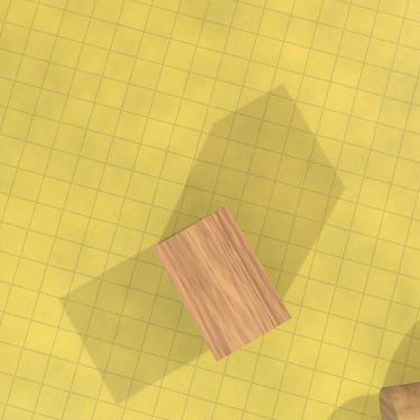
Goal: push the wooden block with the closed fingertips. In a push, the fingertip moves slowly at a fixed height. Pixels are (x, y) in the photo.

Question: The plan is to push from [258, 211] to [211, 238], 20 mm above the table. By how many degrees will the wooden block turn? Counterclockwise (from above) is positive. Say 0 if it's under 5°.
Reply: 28
